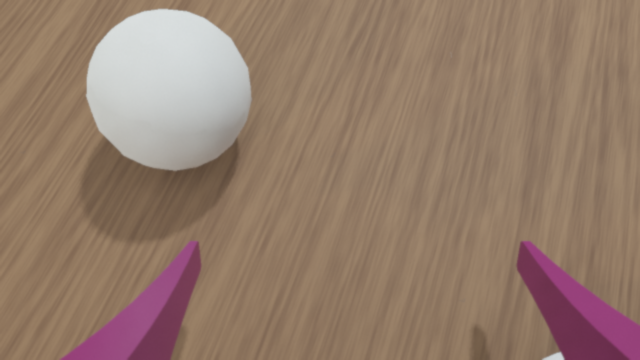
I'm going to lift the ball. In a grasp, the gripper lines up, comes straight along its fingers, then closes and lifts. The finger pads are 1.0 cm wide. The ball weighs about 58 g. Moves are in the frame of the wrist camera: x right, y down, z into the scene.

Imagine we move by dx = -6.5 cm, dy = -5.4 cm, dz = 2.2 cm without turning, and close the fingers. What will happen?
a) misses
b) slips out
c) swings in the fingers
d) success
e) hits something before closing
d
